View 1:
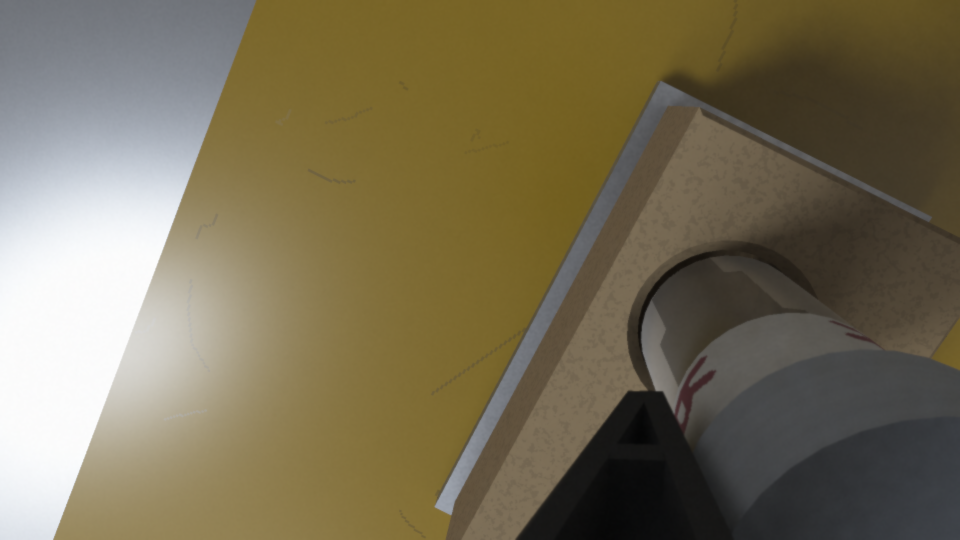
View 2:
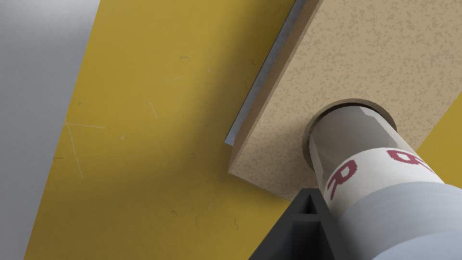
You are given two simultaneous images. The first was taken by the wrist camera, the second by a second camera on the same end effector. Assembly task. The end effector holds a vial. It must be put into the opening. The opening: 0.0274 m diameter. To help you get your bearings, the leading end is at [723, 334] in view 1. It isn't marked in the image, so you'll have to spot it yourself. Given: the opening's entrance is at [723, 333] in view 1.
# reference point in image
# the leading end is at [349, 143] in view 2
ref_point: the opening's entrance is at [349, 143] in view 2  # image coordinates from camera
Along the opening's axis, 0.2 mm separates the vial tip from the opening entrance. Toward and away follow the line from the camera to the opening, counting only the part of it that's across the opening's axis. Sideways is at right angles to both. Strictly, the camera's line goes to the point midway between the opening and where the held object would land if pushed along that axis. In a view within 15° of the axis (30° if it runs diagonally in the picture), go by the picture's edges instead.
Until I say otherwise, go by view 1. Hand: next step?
It's lined up and straight, so push it straight in.
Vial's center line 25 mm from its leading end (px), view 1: [766, 392]
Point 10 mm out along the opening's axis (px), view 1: [738, 354]
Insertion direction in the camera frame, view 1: [0.10, -0.22, 0.97]
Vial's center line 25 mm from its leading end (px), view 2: [369, 180]
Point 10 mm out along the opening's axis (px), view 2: [356, 155]
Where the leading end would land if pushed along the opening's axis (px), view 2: [349, 143]
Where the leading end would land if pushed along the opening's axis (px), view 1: [723, 333]
